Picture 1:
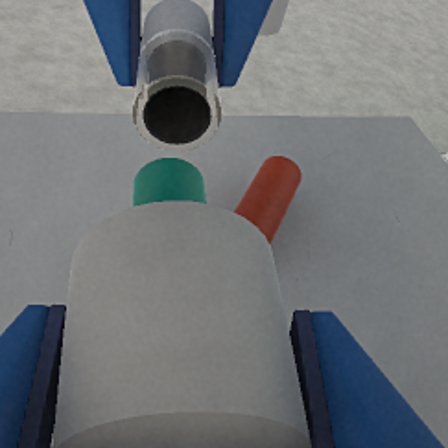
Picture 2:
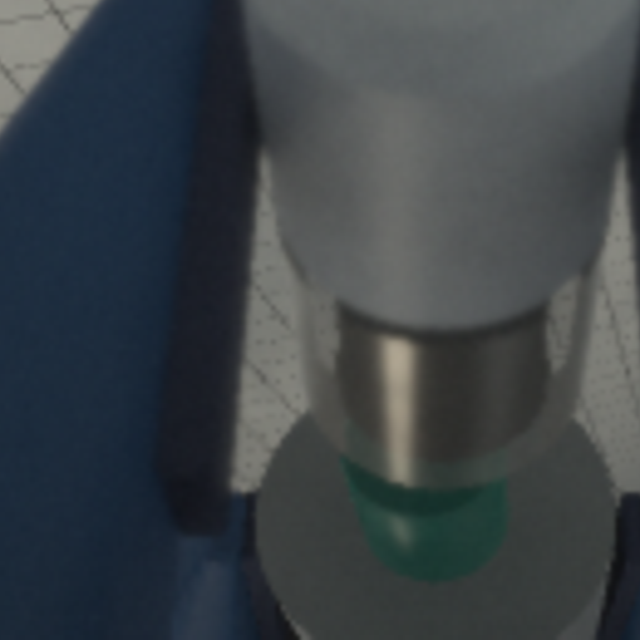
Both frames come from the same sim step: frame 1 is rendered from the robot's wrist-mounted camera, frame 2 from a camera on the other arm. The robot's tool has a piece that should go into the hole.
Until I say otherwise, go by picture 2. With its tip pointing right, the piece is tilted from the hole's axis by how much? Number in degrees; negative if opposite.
-2
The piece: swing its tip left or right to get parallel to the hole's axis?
right
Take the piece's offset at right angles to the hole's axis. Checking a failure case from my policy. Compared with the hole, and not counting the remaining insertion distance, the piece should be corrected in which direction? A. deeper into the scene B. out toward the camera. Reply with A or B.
B
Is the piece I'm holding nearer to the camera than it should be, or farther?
It's farther than it should be.
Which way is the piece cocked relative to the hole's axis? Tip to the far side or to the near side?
near side
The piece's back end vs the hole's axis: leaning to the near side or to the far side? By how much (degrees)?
far side, 4 degrees
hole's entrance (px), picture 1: [177, 115]
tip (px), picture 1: [168, 183]
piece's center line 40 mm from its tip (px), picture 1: [178, 392]
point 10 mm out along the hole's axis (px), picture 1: [177, 144]
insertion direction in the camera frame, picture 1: [0.00, -0.47, 0.88]
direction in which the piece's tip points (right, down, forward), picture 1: [-0.04, -0.53, 0.85]
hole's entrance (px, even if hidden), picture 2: [443, 368]
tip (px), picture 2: [422, 445]
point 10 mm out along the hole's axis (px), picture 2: [443, 427]
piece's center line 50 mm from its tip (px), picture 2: [448, 593]
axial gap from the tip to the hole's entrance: 18.7 mm
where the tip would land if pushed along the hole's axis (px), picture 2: [419, 337]
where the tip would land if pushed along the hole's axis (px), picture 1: [169, 125]
